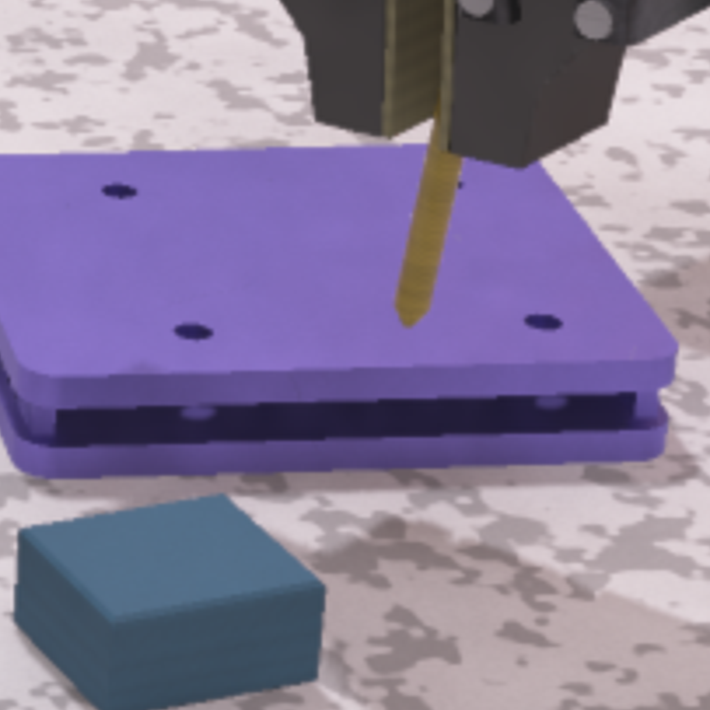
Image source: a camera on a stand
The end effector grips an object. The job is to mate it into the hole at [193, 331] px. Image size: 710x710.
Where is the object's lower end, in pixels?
[407, 325]

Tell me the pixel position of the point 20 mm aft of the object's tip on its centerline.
[439, 182]

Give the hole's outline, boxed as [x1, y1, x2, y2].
[173, 323, 213, 340]

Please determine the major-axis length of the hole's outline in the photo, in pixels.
39 px

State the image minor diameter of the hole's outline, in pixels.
16 px

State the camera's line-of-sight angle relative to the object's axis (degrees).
62 degrees

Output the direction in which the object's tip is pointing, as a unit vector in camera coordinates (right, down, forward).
[-0.08, 0.87, 0.49]

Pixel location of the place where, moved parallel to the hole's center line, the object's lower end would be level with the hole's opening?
[399, 402]

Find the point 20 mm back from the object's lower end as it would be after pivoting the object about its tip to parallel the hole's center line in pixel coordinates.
[422, 175]

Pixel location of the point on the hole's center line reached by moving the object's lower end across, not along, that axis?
[199, 256]

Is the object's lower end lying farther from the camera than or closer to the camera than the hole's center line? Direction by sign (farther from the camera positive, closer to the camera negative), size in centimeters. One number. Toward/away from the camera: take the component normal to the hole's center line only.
-1.53

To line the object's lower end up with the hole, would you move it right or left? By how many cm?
Left, 2.62 cm

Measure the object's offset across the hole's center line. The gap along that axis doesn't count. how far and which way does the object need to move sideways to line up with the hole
26.2 mm left

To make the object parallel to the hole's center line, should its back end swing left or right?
Left

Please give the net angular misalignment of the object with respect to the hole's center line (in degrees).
7 degrees

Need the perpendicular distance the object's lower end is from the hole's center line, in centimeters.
3.04 cm
